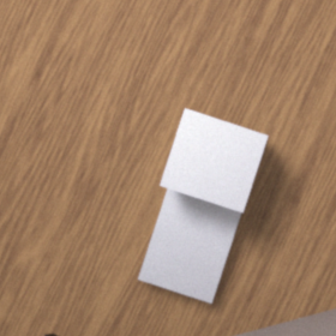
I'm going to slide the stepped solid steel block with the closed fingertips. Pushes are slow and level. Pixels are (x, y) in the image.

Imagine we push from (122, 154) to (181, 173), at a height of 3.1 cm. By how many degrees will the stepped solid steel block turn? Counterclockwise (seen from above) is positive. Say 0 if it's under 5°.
0
